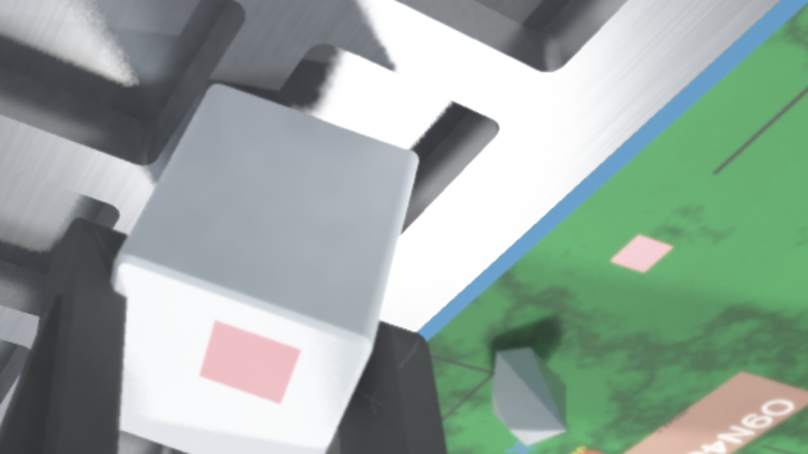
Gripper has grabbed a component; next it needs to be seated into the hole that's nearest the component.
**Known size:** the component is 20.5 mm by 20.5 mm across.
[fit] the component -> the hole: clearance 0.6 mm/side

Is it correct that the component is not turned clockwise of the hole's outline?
Yes

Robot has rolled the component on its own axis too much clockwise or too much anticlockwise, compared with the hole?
anticlockwise

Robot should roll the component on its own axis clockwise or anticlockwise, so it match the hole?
clockwise

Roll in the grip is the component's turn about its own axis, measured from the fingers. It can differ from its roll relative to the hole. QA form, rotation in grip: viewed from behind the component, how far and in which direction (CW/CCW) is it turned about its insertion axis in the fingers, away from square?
17° CCW

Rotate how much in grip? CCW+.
-17°

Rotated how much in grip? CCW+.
+17°

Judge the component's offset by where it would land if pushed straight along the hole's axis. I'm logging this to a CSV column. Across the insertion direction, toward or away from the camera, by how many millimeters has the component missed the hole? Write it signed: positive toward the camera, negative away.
-1

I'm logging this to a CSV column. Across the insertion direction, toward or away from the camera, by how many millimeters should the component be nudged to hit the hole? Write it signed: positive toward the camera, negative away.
1

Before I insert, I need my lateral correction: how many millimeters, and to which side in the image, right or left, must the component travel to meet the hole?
6 mm, right

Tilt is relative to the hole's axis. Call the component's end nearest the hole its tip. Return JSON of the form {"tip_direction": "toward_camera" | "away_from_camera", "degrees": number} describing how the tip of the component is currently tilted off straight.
{"tip_direction": "away_from_camera", "degrees": 11}

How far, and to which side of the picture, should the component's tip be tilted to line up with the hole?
14° to the left

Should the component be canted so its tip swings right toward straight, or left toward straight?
Left

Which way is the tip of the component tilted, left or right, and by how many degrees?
Right, 14 degrees
